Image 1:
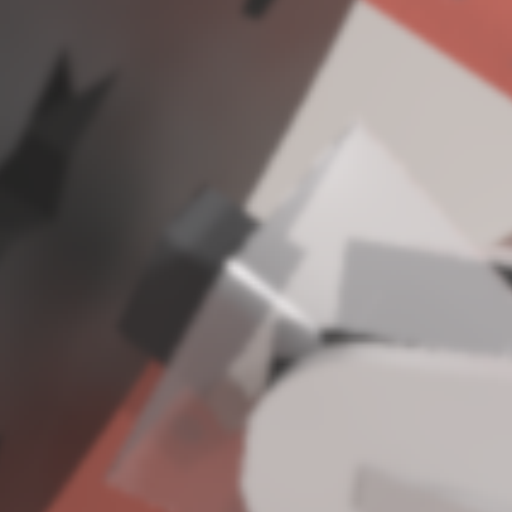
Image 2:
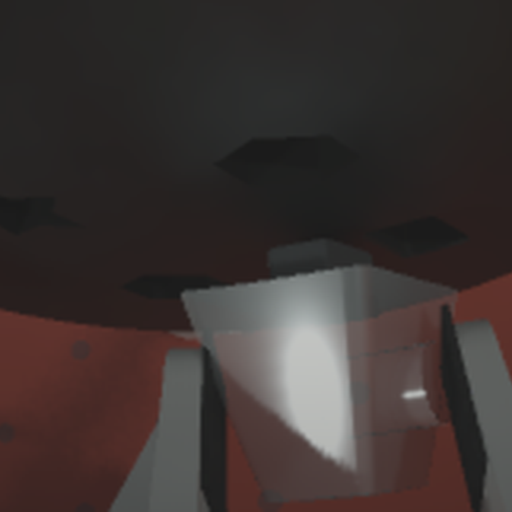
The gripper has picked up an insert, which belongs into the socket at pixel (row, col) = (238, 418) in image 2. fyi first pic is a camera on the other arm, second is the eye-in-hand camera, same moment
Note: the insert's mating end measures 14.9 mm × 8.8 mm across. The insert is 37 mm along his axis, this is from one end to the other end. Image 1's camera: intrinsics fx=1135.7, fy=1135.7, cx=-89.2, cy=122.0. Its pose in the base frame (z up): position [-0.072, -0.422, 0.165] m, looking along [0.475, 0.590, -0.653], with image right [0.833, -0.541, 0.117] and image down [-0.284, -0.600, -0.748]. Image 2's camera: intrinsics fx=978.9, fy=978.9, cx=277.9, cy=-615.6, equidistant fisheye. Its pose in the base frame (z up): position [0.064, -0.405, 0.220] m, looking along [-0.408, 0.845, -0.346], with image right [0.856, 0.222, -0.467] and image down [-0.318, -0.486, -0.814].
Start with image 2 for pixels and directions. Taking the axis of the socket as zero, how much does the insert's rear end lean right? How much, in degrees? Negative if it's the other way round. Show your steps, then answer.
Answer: Tip at (321,251)
30 mm back along its center line: (343,447)
If it were straight, that would be at (344,445)
The difference has a component of 2.0 px left
At about 8.28 px/mm, that's 2.0 / 8.28 = 0.2 mm
Its rear end leans asin(0.2 / 30) = 0° that way
Final answer: 0
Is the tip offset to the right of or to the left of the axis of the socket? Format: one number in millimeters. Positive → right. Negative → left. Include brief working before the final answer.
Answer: Tip at (321,251), socket at (418,238)
Gap along the axis ≈ 1.9 mm
Pushed straight in, it lands at (319,240)
Its miss has a component of 97.7 px left
Scale that way ≈ 7.28 px/mm
Offset = 97.7 / 7.28 = 13.4 mm
Final answer: -13.4
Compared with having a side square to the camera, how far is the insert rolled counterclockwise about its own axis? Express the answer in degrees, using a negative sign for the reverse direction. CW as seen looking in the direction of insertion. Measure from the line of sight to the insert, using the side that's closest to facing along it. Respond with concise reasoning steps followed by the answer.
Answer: Across its tip, its midline runs from (293,256) to (349,246)
Square to the camera, that would run from (290,254) to (352,248)
So it's rolled about 25° counterclockwise
Final answer: 25
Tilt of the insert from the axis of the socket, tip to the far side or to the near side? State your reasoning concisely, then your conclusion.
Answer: If it were straight, the insert would be seen about 72° from end-on
It's seen about 76° from end-on
Its rear end leans 76 - 72 = 4° to the far side, so its tip points to the near side
Final answer: Near side
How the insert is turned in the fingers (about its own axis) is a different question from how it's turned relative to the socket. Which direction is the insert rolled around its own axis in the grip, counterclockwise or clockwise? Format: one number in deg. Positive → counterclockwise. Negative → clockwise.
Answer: 25
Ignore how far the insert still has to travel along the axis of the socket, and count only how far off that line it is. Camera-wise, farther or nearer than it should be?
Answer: Nearer
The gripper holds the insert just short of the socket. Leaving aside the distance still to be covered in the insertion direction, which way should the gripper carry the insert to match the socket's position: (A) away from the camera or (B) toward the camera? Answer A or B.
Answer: A
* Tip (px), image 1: (159,259)
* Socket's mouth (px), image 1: (165,261)
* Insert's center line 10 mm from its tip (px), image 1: (253,325)
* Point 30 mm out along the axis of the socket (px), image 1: (444,427)
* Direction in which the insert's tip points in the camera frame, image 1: [-0.75, -0.54, 0.38]
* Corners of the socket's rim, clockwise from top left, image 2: (361,234), (430,216), (470,239), (406,257)
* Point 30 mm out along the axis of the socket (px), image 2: (451,422)
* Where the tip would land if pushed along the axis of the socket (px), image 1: (142,248)
